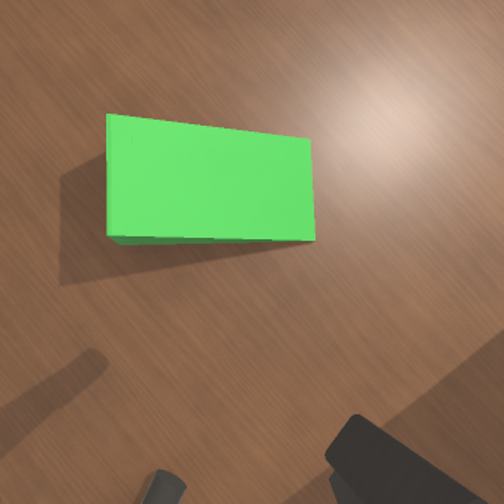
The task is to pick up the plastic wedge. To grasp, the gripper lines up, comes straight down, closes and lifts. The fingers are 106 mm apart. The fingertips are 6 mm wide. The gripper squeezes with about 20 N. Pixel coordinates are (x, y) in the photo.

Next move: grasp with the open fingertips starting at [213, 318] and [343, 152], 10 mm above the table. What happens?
It slips out of the fingers as they lift.
